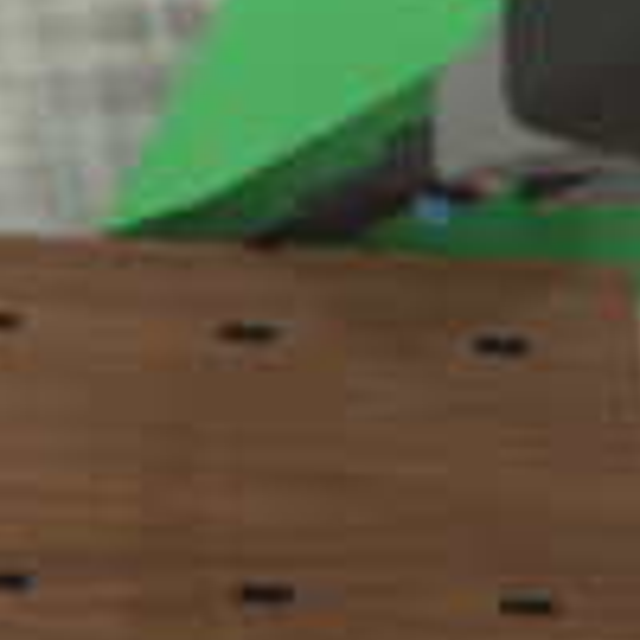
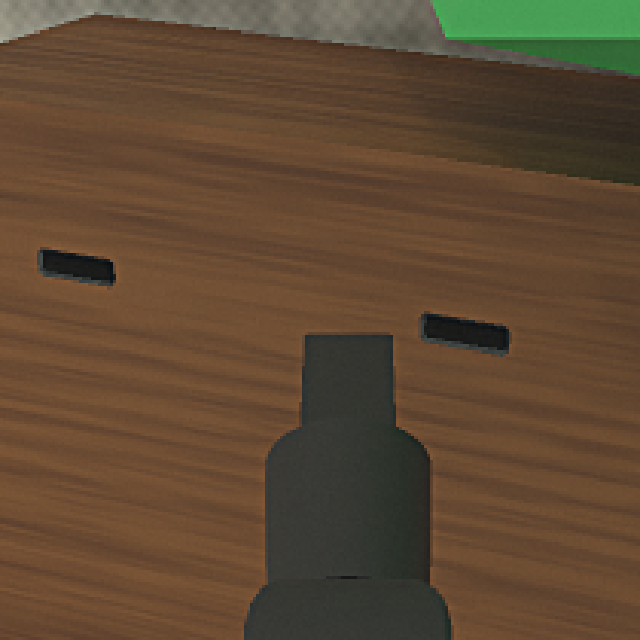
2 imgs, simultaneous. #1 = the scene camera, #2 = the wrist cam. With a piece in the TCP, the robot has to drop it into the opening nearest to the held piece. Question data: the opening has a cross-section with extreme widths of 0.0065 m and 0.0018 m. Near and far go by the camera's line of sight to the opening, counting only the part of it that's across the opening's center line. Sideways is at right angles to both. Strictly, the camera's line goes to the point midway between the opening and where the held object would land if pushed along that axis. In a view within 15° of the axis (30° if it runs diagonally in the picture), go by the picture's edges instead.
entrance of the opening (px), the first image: (247,333)
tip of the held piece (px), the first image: (251,246)
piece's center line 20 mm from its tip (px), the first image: (351,202)
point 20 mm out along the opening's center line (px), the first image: (283,260)
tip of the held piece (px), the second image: (348,340)
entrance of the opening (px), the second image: (464,334)
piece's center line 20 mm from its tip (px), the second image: (348,508)
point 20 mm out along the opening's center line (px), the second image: (360,424)
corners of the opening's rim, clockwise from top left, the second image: (423,315), (506,329), (505,352), (422,338)
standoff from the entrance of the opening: 15.9 mm
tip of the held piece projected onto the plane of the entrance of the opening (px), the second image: (432,276)
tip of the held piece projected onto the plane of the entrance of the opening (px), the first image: (224,304)
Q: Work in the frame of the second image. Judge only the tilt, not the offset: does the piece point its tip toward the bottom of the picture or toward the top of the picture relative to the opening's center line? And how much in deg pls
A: up, 10 deg
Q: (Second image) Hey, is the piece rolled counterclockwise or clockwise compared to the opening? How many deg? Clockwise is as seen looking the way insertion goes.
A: 0 deg
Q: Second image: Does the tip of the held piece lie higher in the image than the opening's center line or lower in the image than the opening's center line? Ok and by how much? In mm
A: higher, 4.1 mm
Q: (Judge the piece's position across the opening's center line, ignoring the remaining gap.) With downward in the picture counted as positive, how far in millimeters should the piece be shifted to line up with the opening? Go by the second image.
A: +4.1 mm
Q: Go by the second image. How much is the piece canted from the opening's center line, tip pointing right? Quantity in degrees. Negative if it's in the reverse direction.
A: -23
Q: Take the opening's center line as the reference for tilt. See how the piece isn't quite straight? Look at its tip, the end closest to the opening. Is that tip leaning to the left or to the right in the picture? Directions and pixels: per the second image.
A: Left
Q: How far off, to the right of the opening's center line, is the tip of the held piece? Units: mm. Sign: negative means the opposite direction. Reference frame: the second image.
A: -2.6
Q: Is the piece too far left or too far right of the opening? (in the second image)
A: left
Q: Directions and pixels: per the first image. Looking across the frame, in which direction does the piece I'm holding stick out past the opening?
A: To the left.
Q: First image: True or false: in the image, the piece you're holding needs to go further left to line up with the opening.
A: False
